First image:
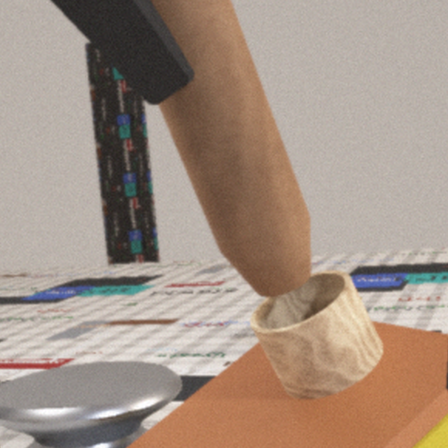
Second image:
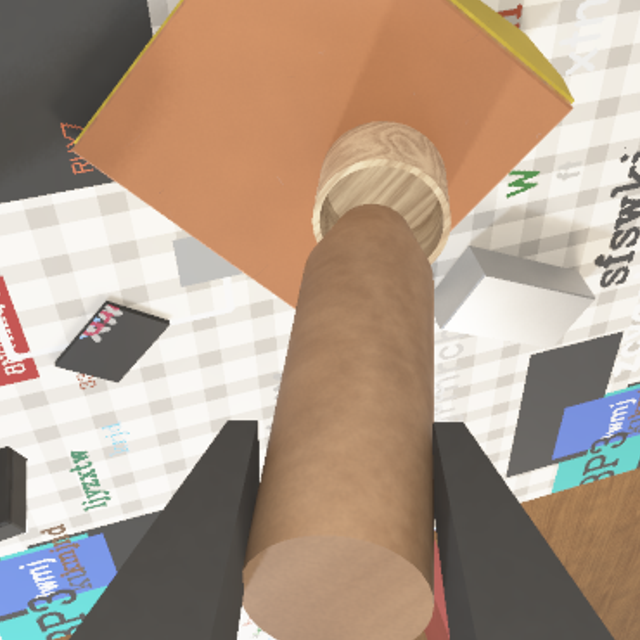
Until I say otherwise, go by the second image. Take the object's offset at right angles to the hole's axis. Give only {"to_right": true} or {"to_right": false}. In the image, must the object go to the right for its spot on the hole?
{"to_right": true}

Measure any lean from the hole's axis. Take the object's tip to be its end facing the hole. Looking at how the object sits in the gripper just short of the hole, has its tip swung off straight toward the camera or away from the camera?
Its tip has swung 6.4° toward the camera.

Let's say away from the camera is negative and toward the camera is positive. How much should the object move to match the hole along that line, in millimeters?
-1.0 mm

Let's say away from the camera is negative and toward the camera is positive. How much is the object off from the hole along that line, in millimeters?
+1.0 mm
